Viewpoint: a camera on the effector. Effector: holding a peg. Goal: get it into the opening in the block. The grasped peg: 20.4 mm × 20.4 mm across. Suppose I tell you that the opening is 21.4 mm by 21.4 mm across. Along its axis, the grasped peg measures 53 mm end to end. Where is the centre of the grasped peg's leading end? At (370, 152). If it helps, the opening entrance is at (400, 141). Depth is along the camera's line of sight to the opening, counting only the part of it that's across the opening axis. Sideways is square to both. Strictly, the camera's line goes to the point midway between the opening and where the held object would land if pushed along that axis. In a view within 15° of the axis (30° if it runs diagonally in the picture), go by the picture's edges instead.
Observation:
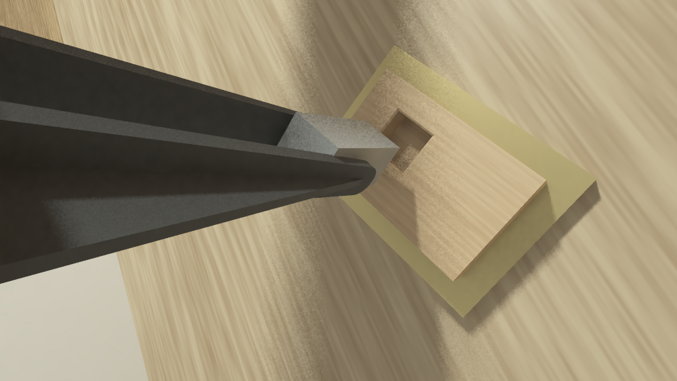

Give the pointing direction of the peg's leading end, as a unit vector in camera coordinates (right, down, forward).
[0.50, -0.09, 0.86]

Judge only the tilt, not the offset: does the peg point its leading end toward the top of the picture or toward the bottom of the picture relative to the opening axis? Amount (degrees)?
10° up

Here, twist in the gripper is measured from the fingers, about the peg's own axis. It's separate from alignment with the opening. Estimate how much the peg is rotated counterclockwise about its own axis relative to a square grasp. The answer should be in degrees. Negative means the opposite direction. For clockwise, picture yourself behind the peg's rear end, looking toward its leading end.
0

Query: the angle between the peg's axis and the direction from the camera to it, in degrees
26

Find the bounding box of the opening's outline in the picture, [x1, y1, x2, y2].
[370, 110, 431, 172]

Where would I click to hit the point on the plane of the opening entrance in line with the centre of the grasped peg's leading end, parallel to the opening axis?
(381, 157)

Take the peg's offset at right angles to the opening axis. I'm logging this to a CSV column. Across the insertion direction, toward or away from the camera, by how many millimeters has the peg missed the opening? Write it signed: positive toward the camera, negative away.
-5.4

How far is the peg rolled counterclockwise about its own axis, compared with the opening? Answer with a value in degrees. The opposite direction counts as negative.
0

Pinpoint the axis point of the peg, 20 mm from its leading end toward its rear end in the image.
(349, 153)

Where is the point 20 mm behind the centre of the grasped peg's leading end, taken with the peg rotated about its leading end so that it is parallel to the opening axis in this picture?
(349, 144)
